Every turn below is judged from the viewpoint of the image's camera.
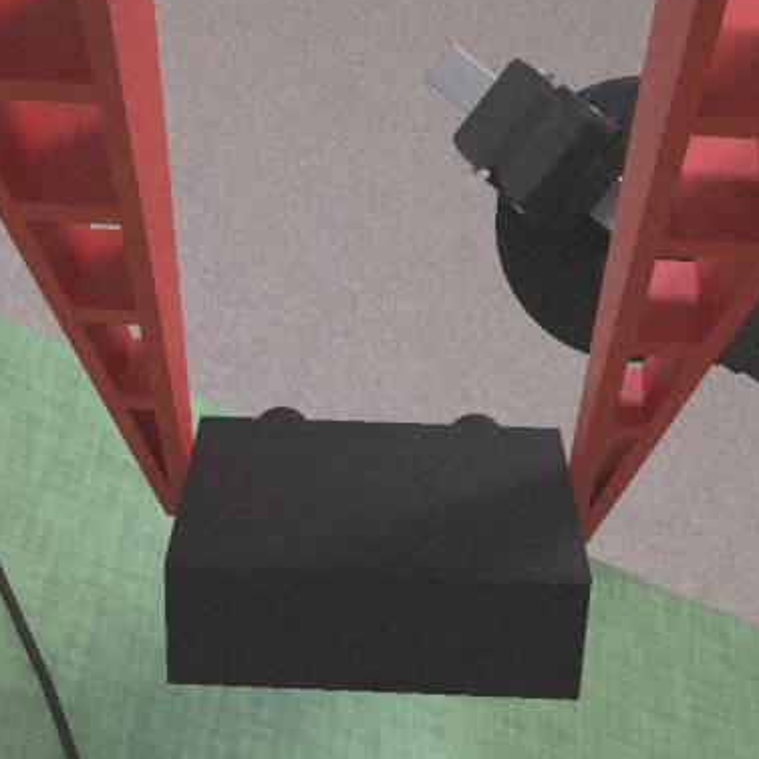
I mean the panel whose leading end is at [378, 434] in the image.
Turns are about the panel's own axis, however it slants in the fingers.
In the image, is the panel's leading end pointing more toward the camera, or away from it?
away
